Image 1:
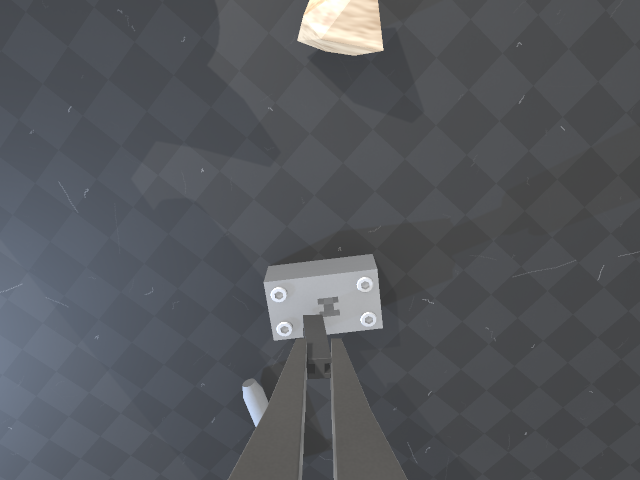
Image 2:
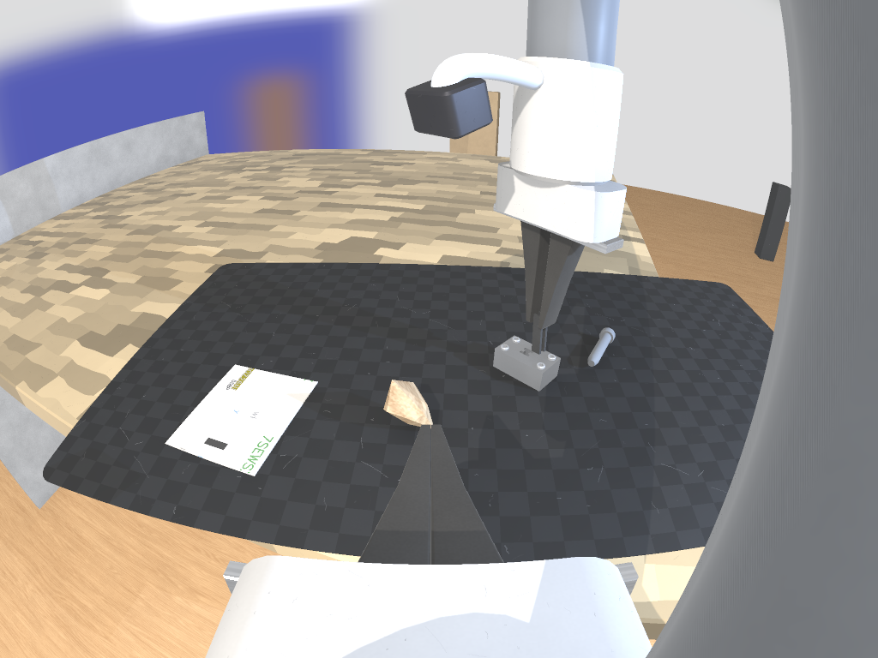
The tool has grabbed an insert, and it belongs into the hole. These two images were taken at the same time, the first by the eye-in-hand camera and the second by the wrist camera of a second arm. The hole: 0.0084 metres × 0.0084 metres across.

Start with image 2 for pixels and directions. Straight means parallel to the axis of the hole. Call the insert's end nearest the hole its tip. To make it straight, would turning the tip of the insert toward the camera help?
No

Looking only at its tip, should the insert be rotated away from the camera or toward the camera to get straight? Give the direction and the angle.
Away from the camera, 2°

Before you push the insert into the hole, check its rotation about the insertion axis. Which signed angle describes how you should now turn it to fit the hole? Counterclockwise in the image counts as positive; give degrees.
+8°

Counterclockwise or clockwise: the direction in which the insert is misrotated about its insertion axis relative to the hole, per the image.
clockwise
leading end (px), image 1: (312, 323)
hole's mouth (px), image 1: (328, 307)
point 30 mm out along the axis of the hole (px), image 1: (330, 346)
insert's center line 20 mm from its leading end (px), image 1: (316, 349)
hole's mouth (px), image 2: (526, 351)
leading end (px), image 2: (538, 351)
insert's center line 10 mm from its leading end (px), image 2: (539, 340)
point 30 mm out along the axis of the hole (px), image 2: (531, 319)
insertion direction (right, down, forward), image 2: [-0.01, 0.84, 0.54]
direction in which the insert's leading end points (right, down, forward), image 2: [0.05, 0.87, 0.49]
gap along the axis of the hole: 2 mm
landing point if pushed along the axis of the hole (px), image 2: (538, 352)
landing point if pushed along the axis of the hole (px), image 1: (312, 321)
